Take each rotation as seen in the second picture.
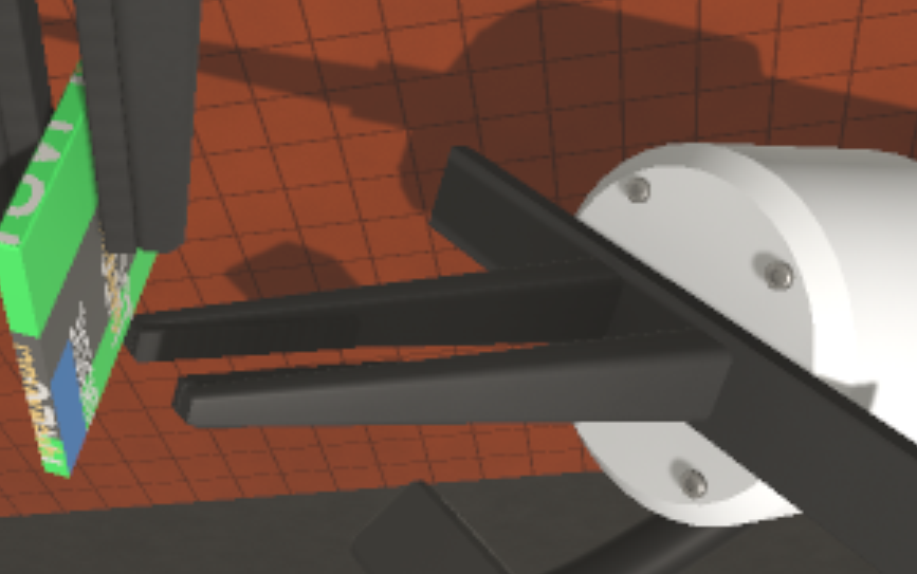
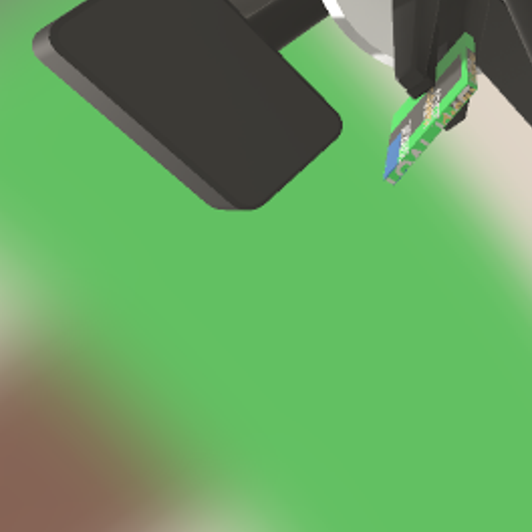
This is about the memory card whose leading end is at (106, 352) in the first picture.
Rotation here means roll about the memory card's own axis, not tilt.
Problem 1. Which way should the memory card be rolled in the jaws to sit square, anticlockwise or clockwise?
Clockwise
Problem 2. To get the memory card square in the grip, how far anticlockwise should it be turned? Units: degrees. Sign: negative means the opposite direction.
-14
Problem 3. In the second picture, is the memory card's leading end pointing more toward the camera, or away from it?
Toward
